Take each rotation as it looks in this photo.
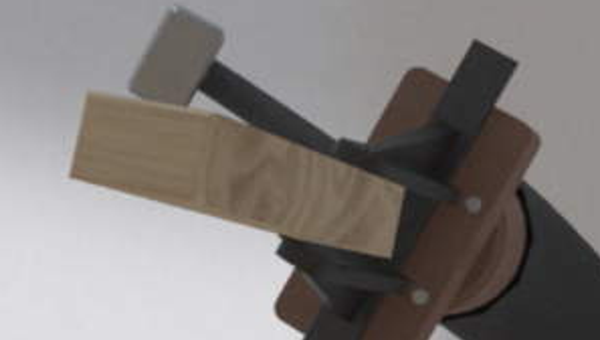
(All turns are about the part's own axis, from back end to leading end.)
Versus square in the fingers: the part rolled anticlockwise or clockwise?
Anticlockwise
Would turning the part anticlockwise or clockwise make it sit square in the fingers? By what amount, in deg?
Clockwise, 19°
